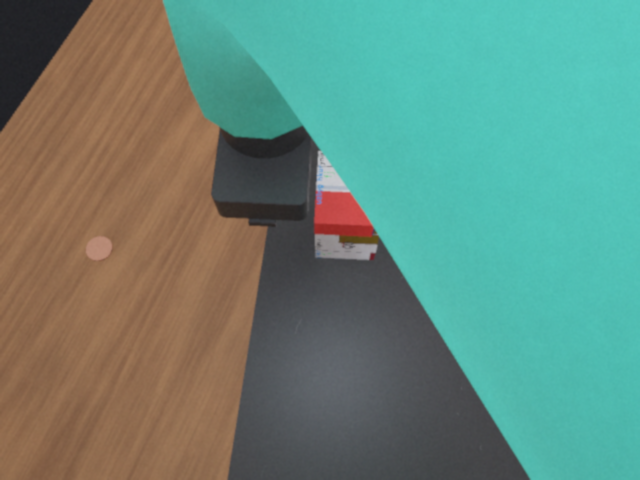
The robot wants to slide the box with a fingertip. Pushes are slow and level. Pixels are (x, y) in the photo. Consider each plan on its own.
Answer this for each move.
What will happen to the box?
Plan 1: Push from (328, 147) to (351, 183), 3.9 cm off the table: It slides, and turns clockwise by about 10° (seen from above).
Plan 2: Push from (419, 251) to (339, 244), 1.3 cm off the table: It slides, and turns clockwise by about 25° (seen from above).
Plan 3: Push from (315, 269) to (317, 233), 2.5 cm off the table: It slides, and turns clockwise by about 25° (seen from above).
